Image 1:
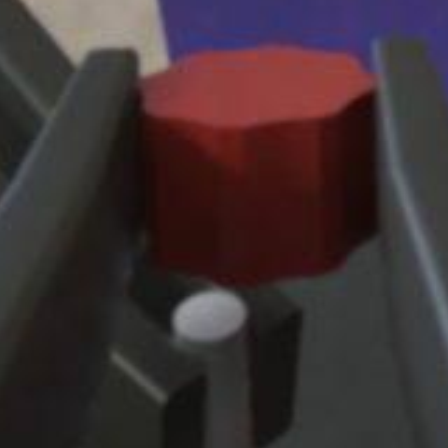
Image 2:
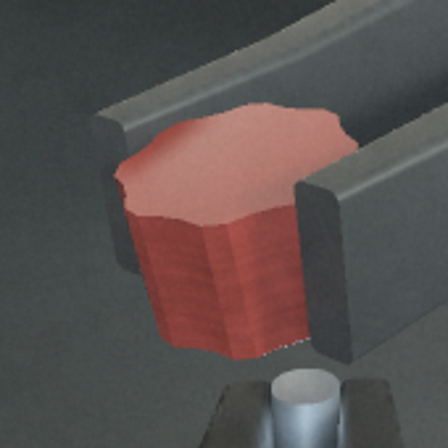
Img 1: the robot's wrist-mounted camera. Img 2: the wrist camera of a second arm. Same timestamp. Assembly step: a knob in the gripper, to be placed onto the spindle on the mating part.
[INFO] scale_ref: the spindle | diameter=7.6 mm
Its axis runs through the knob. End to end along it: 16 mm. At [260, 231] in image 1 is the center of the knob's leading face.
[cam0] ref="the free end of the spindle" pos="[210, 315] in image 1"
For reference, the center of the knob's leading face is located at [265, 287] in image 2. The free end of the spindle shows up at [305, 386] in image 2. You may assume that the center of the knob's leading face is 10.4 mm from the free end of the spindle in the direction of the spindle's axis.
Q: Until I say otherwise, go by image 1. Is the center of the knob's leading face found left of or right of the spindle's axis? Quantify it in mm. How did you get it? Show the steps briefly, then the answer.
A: Leading end at [260, 231], spindle at [210, 315]
Gap along the axis ≈ 10.4 mm
Pushed straight on, it lands at [263, 311]
Its miss has a component of 53.5 px right
Scale that way ≈ 9.41 px/mm
Offset = 53.5 / 9.41 = 5.7 mm
=> Right, 5.7 mm

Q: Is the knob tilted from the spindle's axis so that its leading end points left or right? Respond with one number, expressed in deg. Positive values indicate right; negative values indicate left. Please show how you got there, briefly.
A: Leading end at [260, 231]
10 mm back along its center line: [258, 141]
If it were straight, that would be at [256, 149]
The difference has a component of 1.9 px right
At about 9.71 px/mm, that's 1.9 / 9.71 = 0.2 mm
Its tail end leans asin(0.2 / 10) = 1° that way, so its leading end points left
=> -1

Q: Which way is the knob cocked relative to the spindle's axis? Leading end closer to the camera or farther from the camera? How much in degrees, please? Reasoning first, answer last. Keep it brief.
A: If it were straight, the knob would be seen about 54° from end-on
It's seen about 65° from end-on
Its tail end leans 65 - 54 = 11° farther from the camera, so its leading end points closer to the camera
=> Closer, 11°

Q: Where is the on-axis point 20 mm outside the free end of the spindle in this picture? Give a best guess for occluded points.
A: [201, 156]

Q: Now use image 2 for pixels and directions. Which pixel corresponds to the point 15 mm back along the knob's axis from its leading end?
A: [239, 170]

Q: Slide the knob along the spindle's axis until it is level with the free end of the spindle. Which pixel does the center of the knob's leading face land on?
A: [268, 369]

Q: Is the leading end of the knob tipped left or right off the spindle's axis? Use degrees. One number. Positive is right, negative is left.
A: 8
